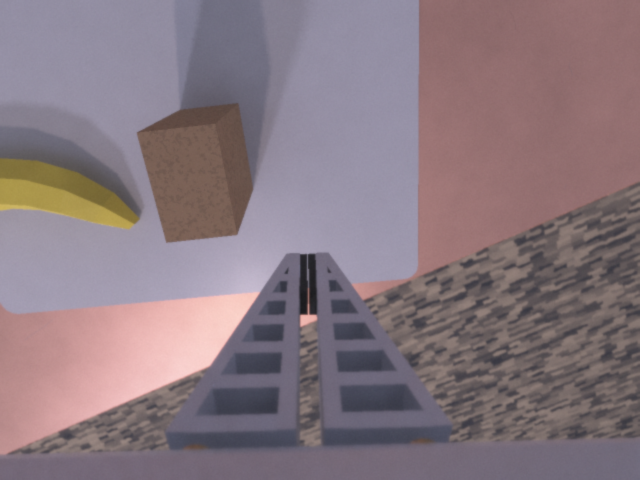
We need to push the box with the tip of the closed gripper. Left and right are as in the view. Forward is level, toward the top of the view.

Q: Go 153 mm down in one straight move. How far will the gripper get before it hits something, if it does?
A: All the way
